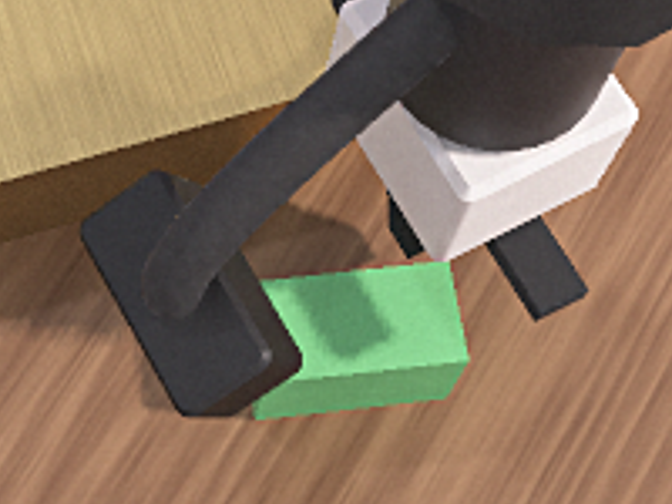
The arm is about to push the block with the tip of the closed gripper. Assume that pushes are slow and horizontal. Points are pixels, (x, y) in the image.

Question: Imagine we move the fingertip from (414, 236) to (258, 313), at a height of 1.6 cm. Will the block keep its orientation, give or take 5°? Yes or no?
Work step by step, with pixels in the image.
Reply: In the image, it goes mostly left.
The center of mass is at (350, 342).
The push's line passes above the center of mass.
Pushing left, above the center of mass, turns it counterclockwise.
Answer: No
